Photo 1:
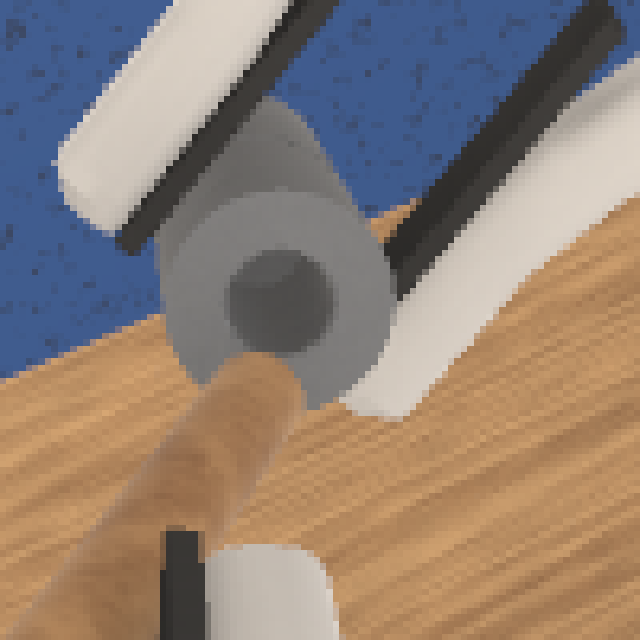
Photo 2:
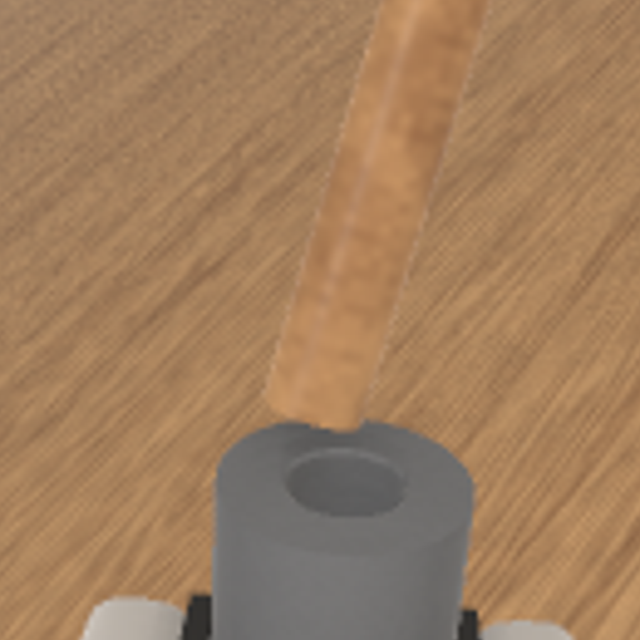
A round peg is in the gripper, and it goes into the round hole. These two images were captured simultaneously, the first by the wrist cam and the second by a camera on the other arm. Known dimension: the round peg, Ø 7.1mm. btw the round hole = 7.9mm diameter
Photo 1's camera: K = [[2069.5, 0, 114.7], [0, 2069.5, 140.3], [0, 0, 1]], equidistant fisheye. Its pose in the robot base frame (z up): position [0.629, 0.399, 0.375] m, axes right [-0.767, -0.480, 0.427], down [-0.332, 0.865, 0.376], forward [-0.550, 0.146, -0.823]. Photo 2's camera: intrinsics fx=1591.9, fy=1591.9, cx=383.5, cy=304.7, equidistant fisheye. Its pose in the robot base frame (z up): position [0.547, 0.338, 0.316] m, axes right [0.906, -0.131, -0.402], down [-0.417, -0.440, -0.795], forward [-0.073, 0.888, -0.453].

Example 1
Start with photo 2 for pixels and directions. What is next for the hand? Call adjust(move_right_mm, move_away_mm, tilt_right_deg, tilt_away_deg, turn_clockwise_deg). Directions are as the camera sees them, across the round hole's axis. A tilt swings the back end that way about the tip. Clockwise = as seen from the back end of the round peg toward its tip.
adjust(2.6, -6.4, -12, -14, 0)
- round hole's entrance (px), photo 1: (280, 304)
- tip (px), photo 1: (256, 397)
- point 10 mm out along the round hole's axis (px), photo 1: (292, 340)
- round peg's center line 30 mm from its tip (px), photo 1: (136, 565)
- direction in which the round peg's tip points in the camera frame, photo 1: [0.30, -0.23, 0.93]
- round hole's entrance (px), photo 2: (345, 482)
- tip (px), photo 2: (312, 410)
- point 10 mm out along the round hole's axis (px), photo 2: (356, 347)
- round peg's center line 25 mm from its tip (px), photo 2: (418, 59)
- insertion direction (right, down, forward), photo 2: [-0.08, 0.90, 0.43]
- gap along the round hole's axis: 1.6 mm
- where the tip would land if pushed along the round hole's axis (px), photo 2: (310, 430)
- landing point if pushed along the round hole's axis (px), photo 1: (255, 391)
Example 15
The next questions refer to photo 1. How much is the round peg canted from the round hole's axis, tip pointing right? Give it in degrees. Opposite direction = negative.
+18
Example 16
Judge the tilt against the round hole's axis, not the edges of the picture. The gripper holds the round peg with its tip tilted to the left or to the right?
The tip is tilted to the right.
